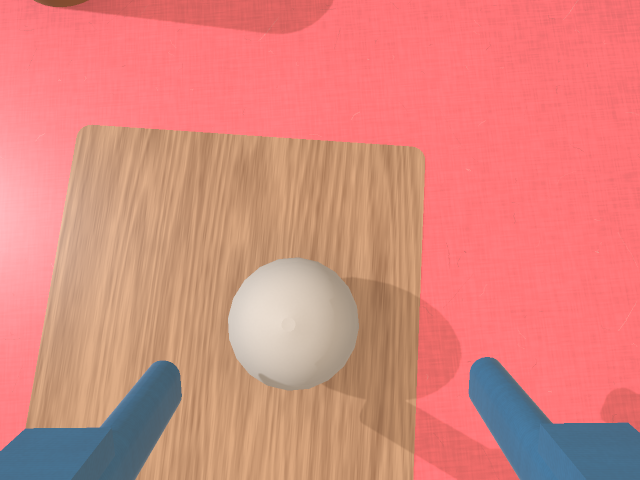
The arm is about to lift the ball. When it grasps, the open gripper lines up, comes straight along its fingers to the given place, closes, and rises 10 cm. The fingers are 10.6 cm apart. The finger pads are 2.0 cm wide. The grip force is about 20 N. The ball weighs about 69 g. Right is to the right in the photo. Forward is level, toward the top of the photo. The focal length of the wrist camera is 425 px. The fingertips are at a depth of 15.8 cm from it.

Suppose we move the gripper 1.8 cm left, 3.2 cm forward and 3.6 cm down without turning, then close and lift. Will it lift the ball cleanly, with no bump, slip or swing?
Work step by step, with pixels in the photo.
Open fingertips: [173, 298] and [400, 296]
Their height above the table: 3.4 cm
Way in: clear.
The fingers overlap it by 3.1 cm from their tips.
Width at the pads: 5.8 cm
Once gripped, the pads press on it about 15° from head-on.
Weight: about 69 g
Center of mass: [293, 322]
The pads can hold that.
Answer: Yes.
